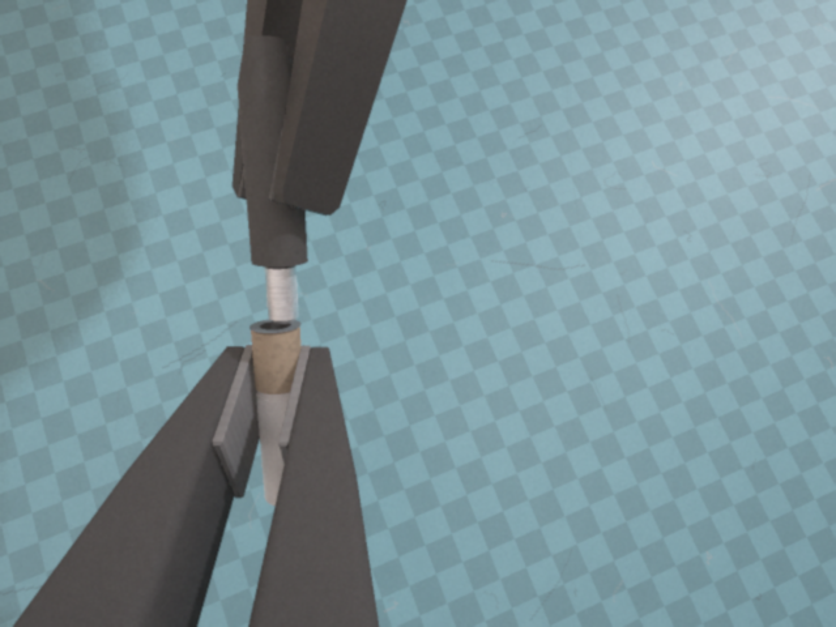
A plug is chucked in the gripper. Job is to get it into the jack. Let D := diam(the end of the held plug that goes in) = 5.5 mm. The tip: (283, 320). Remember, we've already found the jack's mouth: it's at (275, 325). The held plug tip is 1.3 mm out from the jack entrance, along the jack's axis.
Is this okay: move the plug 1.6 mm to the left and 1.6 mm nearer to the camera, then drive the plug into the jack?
Not yet. That move goes the wrong way. Shift the plug 1.6 mm to the left and 1.6 mm further from the camera. Then push it straight in.
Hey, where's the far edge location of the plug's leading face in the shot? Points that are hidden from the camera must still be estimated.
(283, 318)
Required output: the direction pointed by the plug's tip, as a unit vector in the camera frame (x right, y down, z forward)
[0.00, 0.96, 0.28]
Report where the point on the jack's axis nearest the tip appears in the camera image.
(275, 319)
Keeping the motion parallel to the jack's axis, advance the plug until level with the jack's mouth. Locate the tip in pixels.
(284, 327)
